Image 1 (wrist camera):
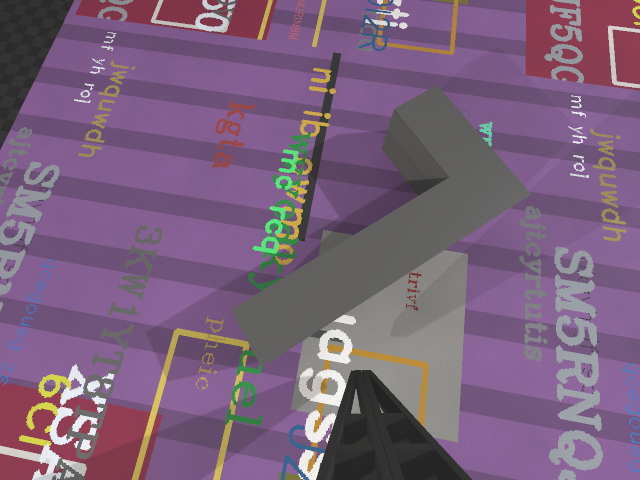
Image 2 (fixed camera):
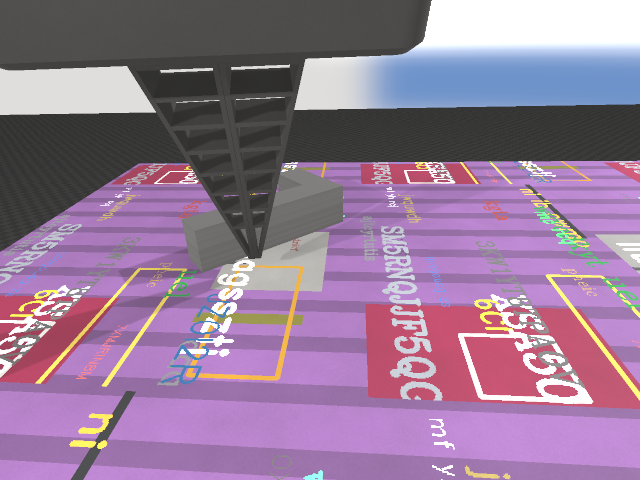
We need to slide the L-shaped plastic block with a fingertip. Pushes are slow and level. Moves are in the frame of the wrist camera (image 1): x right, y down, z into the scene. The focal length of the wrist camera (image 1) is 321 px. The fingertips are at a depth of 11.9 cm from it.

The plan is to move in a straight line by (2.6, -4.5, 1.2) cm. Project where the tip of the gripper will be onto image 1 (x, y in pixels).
(419, 253)

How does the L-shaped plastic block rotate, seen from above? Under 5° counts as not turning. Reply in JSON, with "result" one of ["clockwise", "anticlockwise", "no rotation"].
{"result": "no rotation"}
